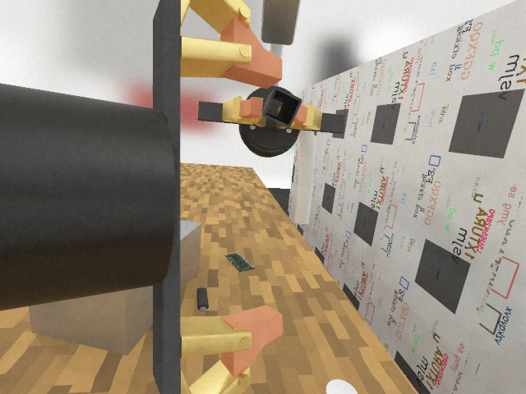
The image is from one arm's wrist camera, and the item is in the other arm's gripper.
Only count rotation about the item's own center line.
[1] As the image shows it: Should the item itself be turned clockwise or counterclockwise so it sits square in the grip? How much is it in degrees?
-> counterclockwise, 18.8°
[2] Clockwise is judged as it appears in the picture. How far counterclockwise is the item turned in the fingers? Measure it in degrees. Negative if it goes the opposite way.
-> -18.8
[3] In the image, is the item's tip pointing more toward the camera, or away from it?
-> toward
